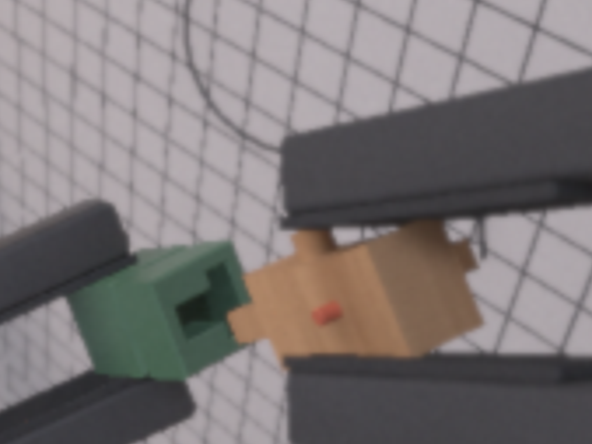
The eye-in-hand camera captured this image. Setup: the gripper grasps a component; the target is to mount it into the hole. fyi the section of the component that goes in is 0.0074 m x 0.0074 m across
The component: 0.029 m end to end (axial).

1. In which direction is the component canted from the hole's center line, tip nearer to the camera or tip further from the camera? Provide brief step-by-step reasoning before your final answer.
If it were straight, the component would be seen about 35° from end-on
It's seen about 28° from end-on
Its tail end leans 35 - 28 = 7° nearer to the camera, so its tip points further from the camera
Answer: Further

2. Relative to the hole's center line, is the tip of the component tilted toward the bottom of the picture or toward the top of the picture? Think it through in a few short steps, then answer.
Tip at (259, 316)
20 mm back along its center line: (365, 296)
If it were straight, that would be at (388, 314)
The difference has a component of 18.7 px toward the top of the picture
At about 10.79 px/mm, that's 18.7 / 10.79 = 1.7 mm
Its tail end leans asin(1.7 / 20) = 5° that way, so its tip points toward the bottom of the picture
Answer: Down

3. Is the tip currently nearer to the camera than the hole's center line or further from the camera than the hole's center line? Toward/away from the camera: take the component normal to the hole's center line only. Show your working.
Tip at (259, 316), hole at (210, 309)
Gap along the axis ≈ 11.7 mm
Pushed straight in, it lands at (199, 316)
Its miss has a component of 11.1 px nearer to the camera
Scale that way ≈ 7.49 px/mm
Offset = 11.1 / 7.49 = 1.5 mm
Answer: Nearer

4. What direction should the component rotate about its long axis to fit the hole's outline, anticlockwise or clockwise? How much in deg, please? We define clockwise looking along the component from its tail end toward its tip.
3° anticlockwise
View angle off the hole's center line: 33°
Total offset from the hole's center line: 1.7 mm
